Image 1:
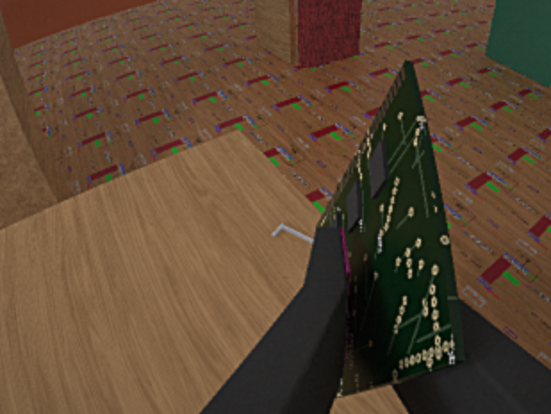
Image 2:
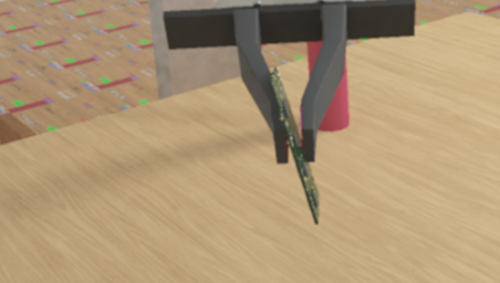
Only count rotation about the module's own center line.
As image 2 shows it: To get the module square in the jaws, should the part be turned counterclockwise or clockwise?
Clockwise
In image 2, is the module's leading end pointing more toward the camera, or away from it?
Toward
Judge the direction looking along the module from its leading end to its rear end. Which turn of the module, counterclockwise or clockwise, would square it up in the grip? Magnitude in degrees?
Clockwise, 15 deg
